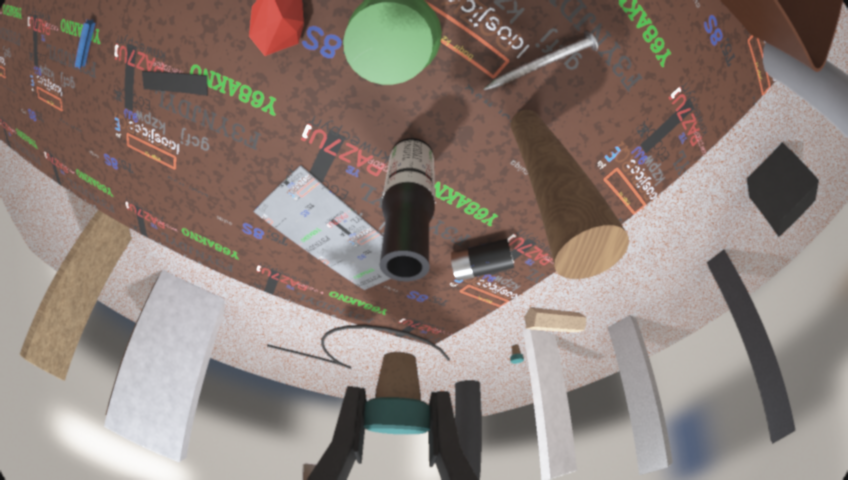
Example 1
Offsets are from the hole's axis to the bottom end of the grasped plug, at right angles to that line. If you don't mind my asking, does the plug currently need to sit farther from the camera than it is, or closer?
farther
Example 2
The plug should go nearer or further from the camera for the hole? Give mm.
Further, 2.7 mm.
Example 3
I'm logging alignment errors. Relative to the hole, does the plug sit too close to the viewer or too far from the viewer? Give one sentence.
It sits too close to the viewer.
